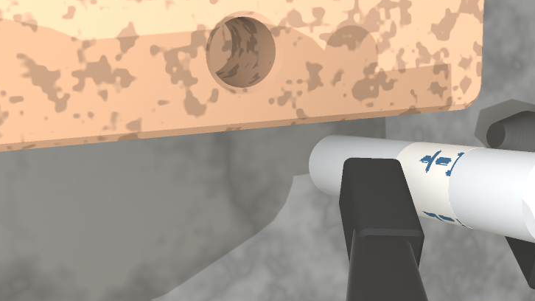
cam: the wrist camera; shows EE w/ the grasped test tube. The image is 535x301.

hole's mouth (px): (245, 52)
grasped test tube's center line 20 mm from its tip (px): (409, 176)
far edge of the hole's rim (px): (276, 63)
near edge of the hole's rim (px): (213, 41)
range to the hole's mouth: 10.8 cm
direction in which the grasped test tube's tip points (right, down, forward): [-0.45, 0.00, 0.89]
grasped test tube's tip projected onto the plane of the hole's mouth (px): (327, 161)
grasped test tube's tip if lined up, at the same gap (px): (249, 53)
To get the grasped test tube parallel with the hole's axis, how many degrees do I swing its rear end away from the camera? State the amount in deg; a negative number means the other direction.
-1
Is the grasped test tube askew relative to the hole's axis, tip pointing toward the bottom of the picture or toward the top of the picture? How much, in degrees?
8° down
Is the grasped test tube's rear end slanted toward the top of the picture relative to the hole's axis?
yes
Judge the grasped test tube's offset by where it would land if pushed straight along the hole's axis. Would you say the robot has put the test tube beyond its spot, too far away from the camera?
Yes
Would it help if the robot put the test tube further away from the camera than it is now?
No
